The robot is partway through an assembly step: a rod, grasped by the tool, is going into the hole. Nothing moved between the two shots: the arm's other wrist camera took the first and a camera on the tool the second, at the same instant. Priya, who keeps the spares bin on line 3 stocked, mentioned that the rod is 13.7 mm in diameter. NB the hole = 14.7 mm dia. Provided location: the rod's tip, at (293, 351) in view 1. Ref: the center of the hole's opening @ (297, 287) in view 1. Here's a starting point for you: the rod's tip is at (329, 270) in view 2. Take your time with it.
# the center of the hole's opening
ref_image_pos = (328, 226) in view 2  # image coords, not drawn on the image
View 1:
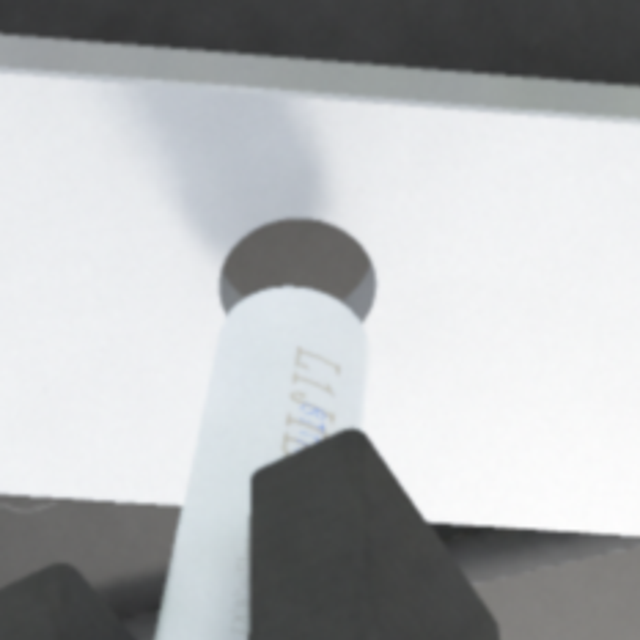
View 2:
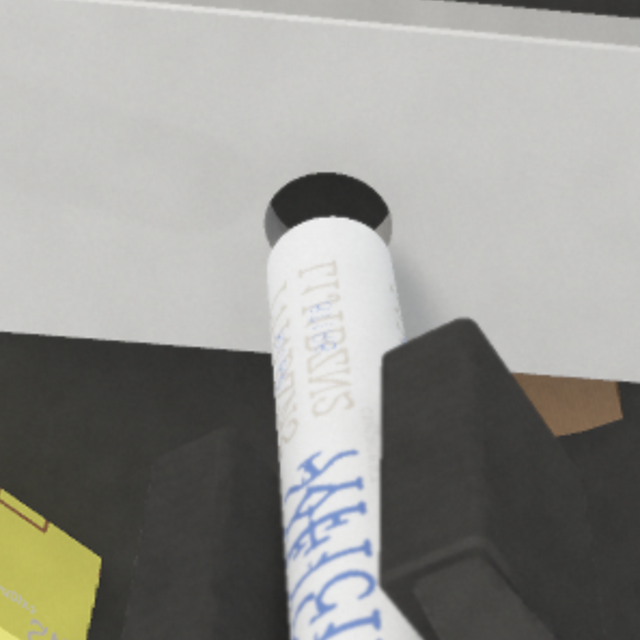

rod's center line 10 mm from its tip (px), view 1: (283, 420)
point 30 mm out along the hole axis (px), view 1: (307, 482)
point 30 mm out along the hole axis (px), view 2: (314, 397)
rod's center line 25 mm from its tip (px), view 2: (347, 411)
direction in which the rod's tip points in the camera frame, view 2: [-0.11, -0.55, 0.83]
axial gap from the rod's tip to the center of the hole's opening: 9.6 mm
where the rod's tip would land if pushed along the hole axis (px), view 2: (333, 220)
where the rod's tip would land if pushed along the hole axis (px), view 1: (291, 294)

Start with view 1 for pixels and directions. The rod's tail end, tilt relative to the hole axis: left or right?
left

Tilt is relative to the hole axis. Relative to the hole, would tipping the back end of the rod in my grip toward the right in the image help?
Yes

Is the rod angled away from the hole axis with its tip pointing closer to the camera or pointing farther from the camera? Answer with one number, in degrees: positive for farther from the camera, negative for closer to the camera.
-2

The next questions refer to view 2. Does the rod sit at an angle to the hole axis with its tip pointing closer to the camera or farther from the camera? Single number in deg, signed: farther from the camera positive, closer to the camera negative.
3

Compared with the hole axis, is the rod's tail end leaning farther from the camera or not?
no
